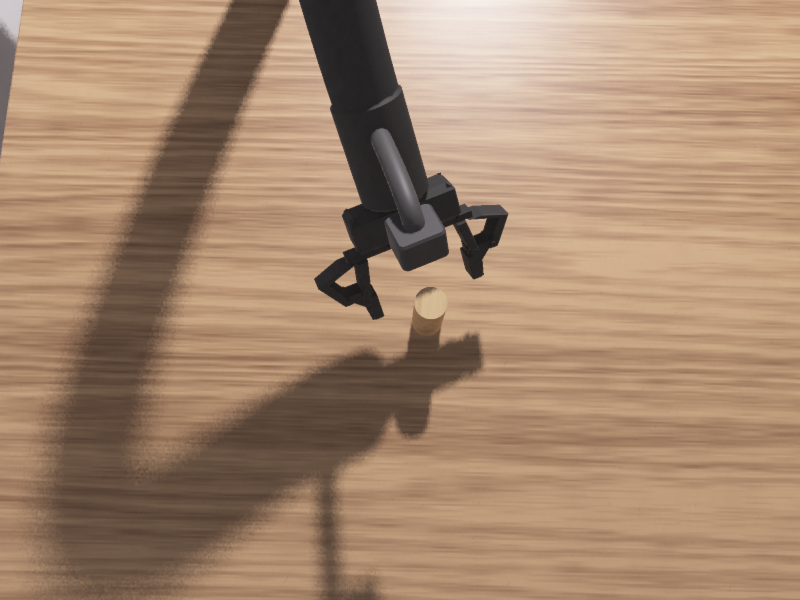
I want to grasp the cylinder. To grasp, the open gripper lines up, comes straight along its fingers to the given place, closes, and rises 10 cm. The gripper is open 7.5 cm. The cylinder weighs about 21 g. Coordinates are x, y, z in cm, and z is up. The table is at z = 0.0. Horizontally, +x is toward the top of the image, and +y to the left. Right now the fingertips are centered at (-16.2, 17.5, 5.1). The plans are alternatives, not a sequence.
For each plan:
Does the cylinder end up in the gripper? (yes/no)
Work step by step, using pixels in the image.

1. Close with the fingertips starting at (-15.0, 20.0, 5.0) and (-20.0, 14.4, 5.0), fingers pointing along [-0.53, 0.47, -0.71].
Open fingertips: (393, 278) and (465, 340)
Their height above the table: 5.0 cm
Way in: clear.
The fingers overlap it by 2.2 cm from their tips.
Width at the pads: 2.5 cm
Once gripped, the pads press on it head-on.
Weight: about 21 g
Center of mass: (428, 312)
The pads can hold that.
Answer: yes

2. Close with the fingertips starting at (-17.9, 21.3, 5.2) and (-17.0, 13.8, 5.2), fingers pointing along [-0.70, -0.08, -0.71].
Open fingertips: (376, 313) and (472, 303)
Their height above the table: 5.2 cm
Way in: clear.
The fingers overlap it by 2.1 cm from their tips.
Width at the pads: 2.5 cm
Once gripped, the pads press on it about 5° from head-on.
Weight: about 21 g
Center of mass: (428, 312)
The pads can hold that.
Answer: yes
